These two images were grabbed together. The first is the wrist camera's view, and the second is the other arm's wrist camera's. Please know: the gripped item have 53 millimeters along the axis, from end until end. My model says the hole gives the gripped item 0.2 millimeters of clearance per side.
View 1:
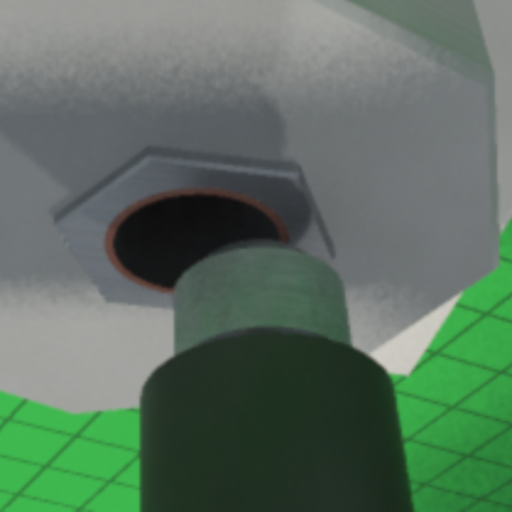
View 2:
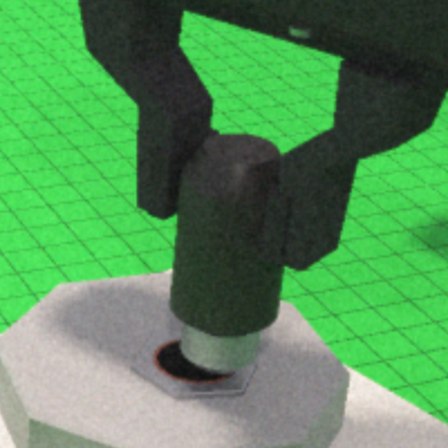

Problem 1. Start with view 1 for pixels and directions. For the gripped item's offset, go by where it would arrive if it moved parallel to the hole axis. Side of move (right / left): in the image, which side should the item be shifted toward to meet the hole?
Left
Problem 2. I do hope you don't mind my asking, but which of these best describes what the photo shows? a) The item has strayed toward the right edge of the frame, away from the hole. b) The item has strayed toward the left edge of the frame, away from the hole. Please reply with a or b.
a
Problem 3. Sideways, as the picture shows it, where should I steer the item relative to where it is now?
Further left
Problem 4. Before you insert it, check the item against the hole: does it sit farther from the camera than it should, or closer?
Farther
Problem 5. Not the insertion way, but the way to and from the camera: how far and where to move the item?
0.8 mm closer to the camera
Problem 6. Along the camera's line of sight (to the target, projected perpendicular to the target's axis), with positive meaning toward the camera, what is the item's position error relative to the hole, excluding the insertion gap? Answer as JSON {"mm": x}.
{"mm": -0.8}
